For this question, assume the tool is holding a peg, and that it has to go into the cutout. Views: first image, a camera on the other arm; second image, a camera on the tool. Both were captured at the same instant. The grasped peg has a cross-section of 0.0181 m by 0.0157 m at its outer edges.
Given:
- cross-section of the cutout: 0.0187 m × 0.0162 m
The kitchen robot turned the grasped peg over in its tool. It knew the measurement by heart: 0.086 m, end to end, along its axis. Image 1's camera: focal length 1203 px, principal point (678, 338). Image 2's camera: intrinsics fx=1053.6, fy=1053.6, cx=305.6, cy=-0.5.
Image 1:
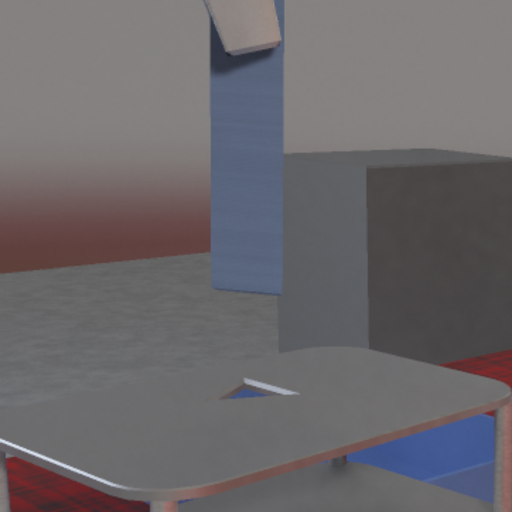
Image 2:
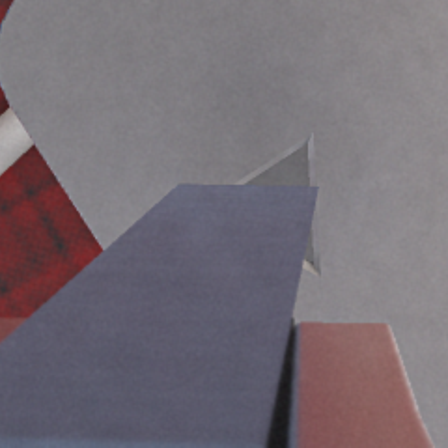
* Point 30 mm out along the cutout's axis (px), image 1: (244, 270)
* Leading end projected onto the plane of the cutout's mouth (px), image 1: (260, 387)
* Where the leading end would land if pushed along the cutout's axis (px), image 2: (260, 189)
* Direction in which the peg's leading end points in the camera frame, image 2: [0.04, 0.03, 1.00]
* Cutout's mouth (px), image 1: (249, 390)
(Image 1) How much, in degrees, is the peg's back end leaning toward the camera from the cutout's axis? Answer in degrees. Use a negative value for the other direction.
-1
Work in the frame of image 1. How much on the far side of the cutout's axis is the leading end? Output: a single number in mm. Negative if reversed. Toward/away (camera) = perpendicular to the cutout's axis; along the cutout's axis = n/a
+2.4
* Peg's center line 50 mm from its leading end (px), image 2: (188, 338)
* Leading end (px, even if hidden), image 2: (248, 225)
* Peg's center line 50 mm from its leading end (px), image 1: (257, 81)
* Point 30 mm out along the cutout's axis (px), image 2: (263, 257)
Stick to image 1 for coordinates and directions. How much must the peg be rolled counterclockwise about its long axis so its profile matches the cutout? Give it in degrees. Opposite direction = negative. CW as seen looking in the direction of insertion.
+34
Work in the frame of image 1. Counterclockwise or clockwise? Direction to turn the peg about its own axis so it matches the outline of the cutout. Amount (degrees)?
Counterclockwise, 34°
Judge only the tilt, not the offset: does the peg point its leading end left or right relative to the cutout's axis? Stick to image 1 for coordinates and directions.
Left
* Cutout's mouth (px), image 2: (275, 207)
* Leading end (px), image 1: (257, 290)
